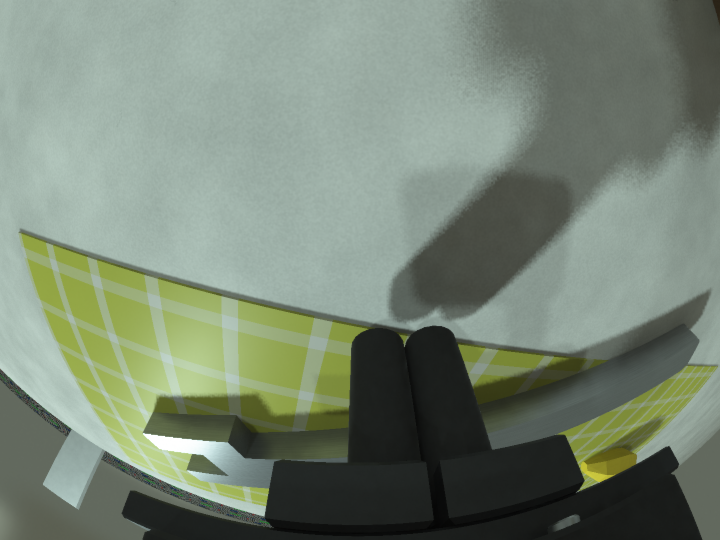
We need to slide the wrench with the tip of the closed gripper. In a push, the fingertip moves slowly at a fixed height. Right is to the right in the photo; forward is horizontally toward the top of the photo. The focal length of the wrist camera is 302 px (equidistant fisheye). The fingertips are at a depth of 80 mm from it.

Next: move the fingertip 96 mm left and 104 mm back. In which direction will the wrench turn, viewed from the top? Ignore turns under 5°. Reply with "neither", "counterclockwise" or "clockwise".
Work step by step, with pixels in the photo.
The push goes from [403, 347] to [211, 467].
In the photo, it goes mostly left.
The center of mass is at [423, 444].
The push's line passes above the center of mass.
Pushing left, above the center of mass, turns it counterclockwise.
Answer: counterclockwise
